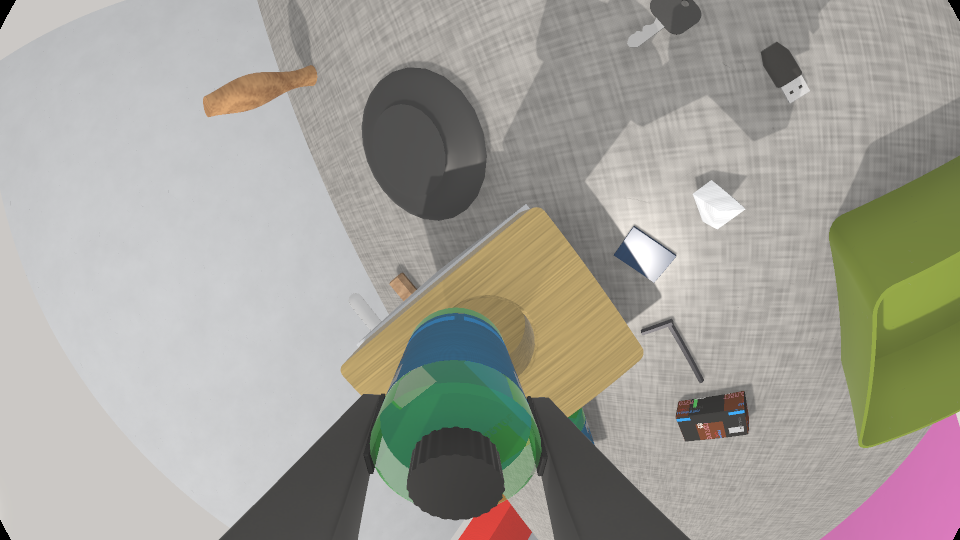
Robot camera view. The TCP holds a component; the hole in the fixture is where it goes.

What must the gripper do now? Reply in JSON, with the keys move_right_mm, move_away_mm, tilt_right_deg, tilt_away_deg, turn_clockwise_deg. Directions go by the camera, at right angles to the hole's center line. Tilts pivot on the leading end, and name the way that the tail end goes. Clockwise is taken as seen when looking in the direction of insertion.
{"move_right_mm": 16.0, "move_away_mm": 1.0, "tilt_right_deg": -3, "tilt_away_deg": 0, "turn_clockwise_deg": 0}

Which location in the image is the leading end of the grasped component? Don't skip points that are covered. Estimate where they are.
[456, 353]

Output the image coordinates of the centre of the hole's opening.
[486, 346]

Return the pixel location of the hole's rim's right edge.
[535, 346]

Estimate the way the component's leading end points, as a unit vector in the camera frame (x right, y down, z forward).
[-0.07, -0.14, 0.99]

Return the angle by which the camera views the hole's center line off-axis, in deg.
20

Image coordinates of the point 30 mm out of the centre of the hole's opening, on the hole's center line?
[489, 368]

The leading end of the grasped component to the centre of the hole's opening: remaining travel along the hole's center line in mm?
14.3 mm

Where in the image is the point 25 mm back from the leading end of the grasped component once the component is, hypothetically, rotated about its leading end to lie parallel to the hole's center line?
[453, 374]

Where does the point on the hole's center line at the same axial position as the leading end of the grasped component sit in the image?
[487, 355]

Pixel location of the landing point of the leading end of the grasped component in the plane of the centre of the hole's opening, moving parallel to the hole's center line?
[457, 344]
